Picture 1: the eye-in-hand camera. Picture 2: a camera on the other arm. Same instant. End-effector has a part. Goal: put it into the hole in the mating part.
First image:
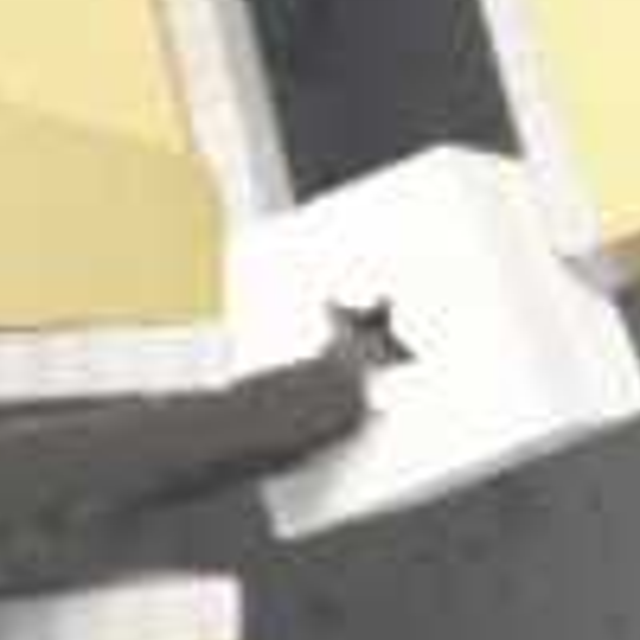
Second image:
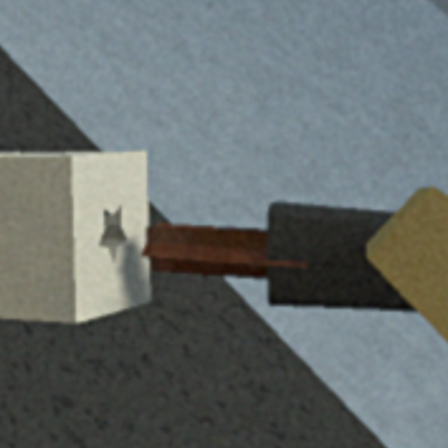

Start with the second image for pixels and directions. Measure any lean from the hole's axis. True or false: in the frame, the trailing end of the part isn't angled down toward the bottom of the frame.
False

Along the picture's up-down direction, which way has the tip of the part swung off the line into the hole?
Upward

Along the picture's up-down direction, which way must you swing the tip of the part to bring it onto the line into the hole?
Downward

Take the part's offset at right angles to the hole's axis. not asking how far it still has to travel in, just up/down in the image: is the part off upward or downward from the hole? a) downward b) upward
a

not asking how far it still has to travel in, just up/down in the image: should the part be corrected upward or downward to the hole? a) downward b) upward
b

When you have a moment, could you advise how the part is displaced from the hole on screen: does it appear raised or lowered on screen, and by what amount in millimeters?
Lowered, 0.9 mm

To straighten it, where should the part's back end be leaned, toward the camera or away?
It should be leaned toward the camera.

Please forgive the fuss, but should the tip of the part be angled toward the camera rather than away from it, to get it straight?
No

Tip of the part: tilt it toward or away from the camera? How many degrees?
Away, 2°

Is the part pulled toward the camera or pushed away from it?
pushed

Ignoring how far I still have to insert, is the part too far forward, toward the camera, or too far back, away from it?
It's too far back.

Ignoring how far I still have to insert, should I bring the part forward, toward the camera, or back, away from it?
I should bring it forward.
